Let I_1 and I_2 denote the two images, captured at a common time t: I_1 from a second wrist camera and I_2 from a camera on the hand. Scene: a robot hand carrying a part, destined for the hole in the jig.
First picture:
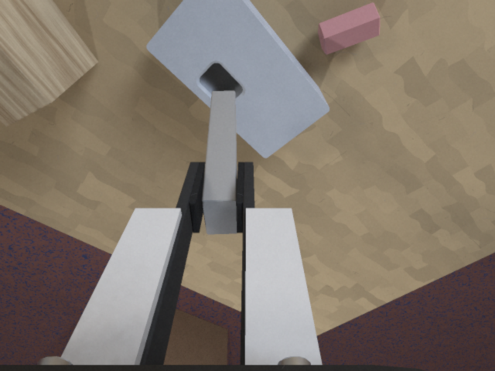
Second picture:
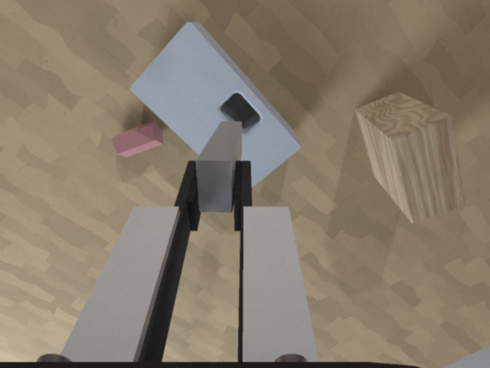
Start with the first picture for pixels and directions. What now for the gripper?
Swing the part's back end 2 deg left and 6 deg closer to the camera, pivoting on its leading end. Twist it 43 deg counterclockwise, as seen from its back end. Move the part 3.4 mm left and 4.1 mm farther from the camera. Then guide it straight in.
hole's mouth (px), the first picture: (221,86)
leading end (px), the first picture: (224,107)
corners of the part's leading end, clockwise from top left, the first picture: (211,90), (235,90), (236,123), (214,123)
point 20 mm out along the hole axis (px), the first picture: (219,98)
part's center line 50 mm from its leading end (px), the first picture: (222,168)
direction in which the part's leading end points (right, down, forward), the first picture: [-0.04, -0.71, 0.70]
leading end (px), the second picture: (231,138)
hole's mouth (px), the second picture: (240,114)
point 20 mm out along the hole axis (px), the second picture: (239,122)
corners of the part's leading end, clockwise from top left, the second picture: (220,121), (242,121), (242,155), (221,154)
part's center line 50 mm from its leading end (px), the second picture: (222,163)
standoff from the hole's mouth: 40.8 mm
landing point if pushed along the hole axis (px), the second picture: (234,119)
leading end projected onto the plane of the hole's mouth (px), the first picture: (227,80)
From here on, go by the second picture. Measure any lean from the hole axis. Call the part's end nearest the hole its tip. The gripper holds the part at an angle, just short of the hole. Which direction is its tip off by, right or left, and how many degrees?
Right, 2 degrees
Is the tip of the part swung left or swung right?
It's swung right.
